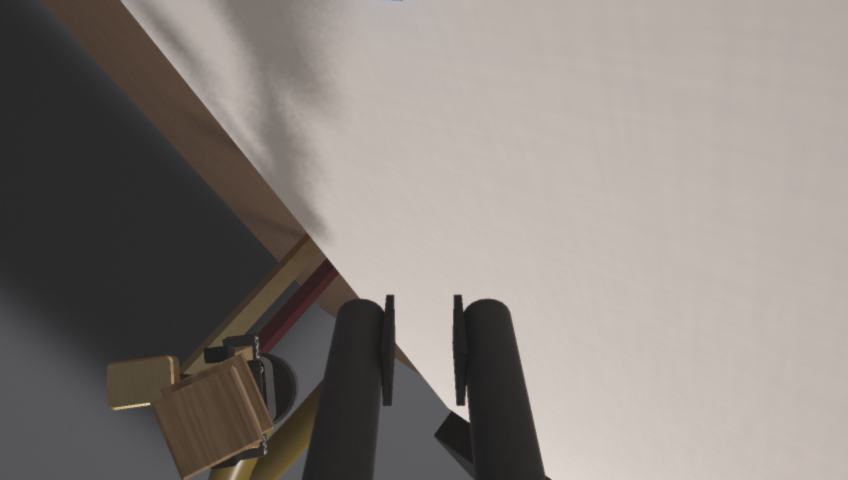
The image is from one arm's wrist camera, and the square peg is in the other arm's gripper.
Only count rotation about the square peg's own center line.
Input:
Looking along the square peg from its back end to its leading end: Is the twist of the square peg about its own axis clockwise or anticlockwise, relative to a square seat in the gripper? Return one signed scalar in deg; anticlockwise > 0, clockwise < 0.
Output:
-18

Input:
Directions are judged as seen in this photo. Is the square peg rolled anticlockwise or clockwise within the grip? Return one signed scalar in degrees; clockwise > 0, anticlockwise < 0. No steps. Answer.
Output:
-18

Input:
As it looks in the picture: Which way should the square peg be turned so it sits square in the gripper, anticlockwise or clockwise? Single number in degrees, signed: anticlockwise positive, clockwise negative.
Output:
-18
